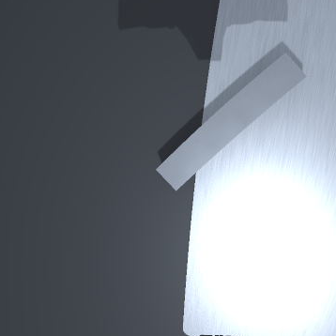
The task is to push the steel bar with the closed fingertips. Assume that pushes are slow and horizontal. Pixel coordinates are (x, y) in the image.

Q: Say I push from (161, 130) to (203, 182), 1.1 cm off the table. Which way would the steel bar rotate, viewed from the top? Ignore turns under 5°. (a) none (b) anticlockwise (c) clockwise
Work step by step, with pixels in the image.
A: In the image, it goes mostly down.
The center of mass is at (229, 121).
The push's line passes left of the center of mass.
Pushing down, left of the center of mass, turns it counterclockwise.
Answer: b
